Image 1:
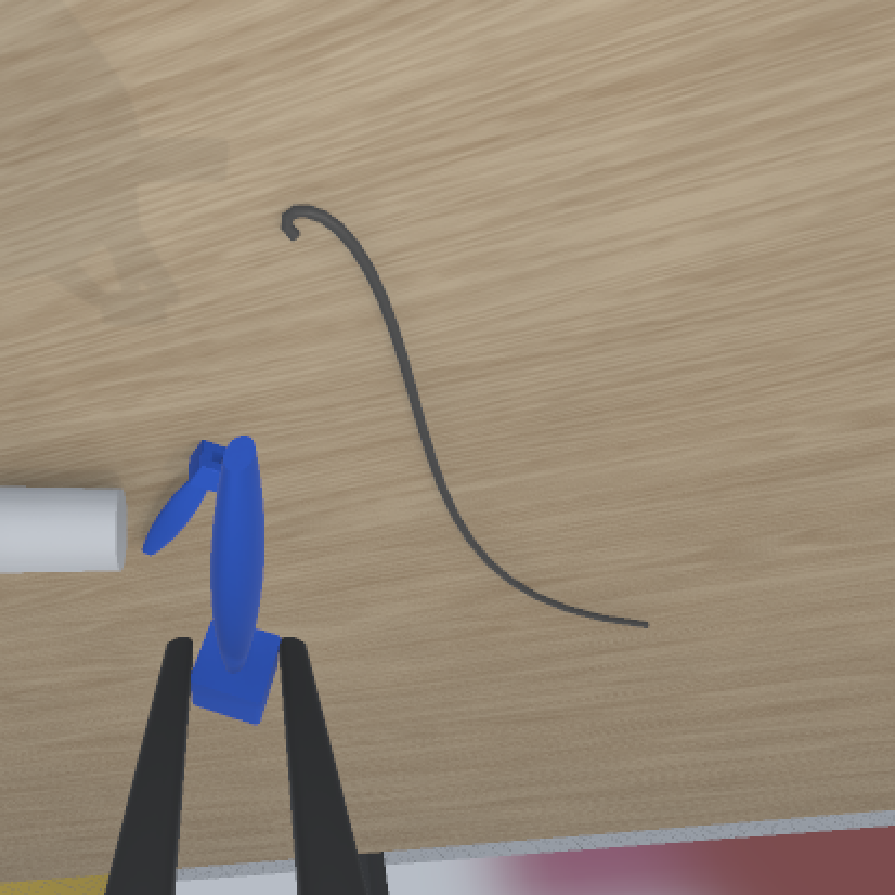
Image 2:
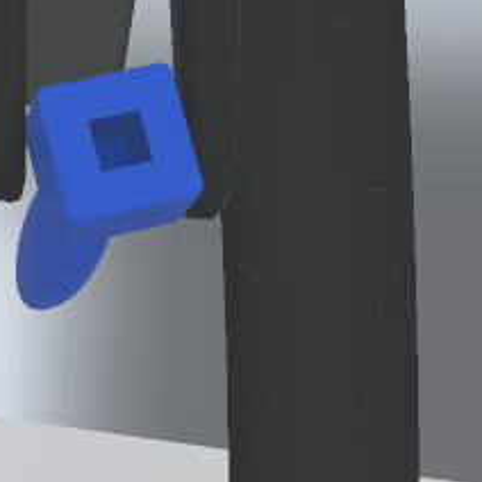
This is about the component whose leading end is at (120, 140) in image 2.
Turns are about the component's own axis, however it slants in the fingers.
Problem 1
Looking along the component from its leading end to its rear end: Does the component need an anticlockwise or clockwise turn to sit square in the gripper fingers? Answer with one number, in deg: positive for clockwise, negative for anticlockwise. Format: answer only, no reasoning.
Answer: 18

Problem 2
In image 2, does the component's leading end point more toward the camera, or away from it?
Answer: Toward
